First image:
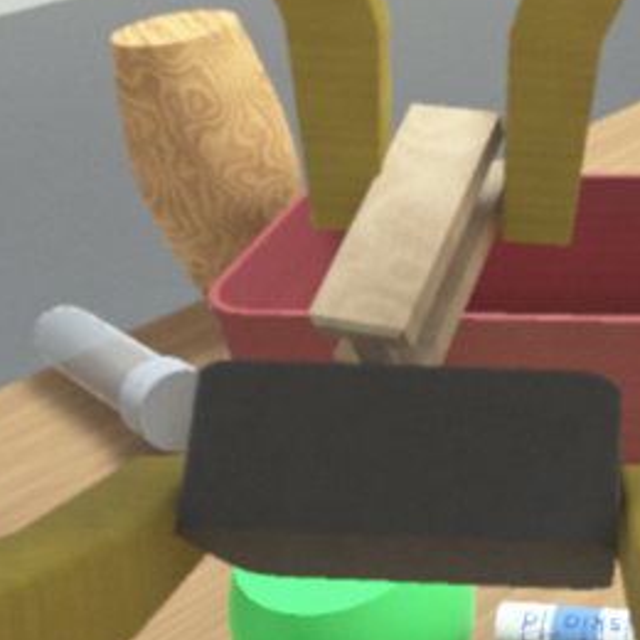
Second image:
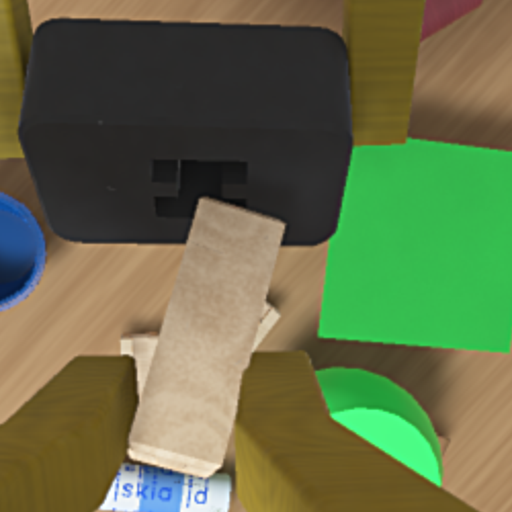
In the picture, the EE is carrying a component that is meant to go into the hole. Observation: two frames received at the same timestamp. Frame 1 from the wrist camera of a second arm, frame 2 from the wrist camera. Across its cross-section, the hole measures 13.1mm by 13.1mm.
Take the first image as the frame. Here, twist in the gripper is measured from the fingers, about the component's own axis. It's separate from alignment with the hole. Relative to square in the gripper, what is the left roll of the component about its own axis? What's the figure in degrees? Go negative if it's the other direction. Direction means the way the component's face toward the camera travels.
12
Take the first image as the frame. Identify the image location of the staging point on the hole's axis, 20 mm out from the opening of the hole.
[427, 245]
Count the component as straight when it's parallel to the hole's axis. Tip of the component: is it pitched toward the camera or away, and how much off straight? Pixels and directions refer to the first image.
Toward, 8°
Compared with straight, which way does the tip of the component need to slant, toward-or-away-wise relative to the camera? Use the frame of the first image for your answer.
Away from the camera
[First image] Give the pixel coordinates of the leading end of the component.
[369, 357]
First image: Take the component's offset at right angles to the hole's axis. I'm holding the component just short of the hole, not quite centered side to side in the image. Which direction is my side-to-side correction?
Rightward.
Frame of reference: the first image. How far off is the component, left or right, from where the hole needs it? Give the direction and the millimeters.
5 mm left
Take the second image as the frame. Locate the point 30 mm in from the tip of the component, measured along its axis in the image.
[179, 432]
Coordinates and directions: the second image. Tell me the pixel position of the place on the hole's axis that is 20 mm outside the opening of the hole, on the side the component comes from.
[195, 315]
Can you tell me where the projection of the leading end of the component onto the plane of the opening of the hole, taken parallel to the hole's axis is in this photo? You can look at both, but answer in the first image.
[364, 404]
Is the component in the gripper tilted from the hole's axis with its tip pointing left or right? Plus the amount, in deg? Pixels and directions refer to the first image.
Left, 16°
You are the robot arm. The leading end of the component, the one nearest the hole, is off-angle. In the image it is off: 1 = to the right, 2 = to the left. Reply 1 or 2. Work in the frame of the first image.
2
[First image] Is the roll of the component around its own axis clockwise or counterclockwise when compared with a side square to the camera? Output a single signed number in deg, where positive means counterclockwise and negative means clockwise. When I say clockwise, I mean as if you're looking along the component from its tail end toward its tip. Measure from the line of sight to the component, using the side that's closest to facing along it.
-30
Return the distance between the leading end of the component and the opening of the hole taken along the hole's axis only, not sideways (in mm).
6 mm
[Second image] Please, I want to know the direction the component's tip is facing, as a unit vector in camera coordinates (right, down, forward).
[0.23, -0.93, 0.28]
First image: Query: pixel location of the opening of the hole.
[412, 407]
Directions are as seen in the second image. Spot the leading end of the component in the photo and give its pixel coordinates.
[238, 223]
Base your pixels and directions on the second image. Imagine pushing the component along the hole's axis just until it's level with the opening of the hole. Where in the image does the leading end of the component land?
[238, 190]
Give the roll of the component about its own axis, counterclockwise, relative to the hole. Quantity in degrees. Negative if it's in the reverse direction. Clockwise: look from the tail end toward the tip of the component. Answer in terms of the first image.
-9
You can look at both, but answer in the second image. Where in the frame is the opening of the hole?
[200, 190]
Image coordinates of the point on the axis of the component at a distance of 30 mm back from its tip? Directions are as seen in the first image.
[456, 164]
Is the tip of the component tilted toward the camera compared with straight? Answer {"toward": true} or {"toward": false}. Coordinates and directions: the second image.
{"toward": true}
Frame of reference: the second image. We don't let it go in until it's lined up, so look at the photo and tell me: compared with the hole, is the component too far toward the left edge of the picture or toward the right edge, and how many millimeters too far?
Toward the right edge, 5 mm
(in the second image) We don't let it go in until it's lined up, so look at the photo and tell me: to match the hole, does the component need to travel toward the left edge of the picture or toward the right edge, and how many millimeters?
Toward the left edge, 5 mm
